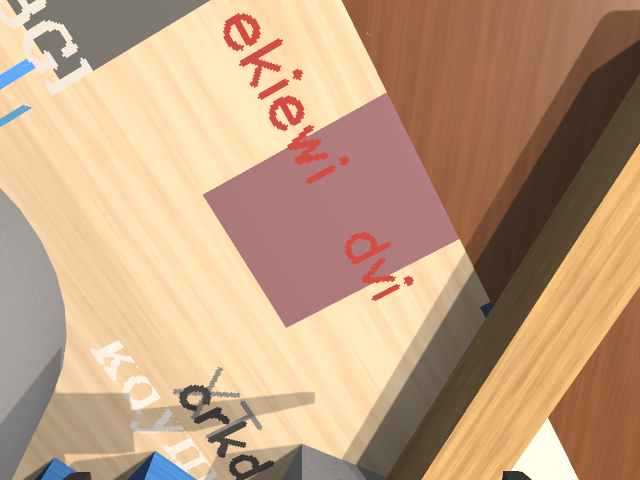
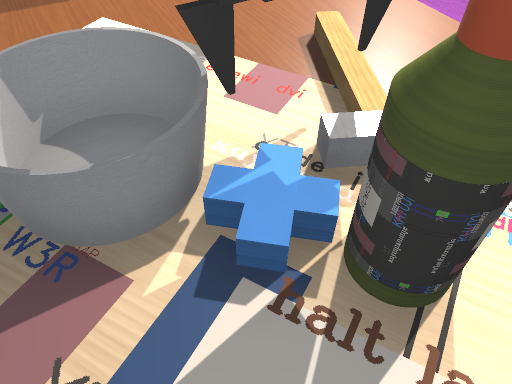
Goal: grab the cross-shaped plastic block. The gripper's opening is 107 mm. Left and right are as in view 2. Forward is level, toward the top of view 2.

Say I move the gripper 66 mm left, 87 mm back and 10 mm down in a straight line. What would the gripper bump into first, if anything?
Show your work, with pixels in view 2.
Path of the gripper's tip: [300, 70] to [194, 164]
Height above the table: 48 mm to 38 mm
After 6 mm, a finger hits the pan at [206, 72].
Answer: The pan
